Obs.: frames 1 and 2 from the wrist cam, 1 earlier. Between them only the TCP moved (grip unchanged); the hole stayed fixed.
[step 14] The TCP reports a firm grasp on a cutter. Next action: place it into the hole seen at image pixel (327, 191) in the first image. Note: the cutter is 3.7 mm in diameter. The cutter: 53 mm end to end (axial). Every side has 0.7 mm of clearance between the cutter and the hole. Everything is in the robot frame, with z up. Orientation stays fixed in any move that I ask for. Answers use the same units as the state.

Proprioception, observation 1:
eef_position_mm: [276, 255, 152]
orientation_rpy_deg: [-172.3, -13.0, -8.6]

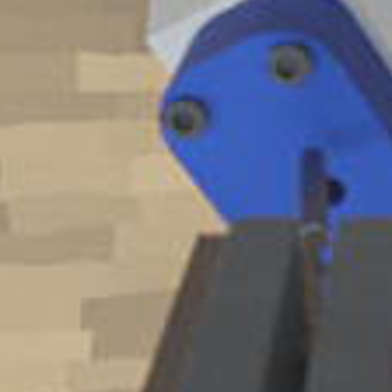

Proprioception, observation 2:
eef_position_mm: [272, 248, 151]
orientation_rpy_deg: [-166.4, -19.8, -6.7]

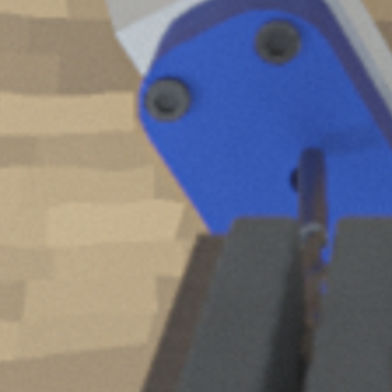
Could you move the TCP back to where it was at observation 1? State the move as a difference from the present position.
[4, 7, 1]
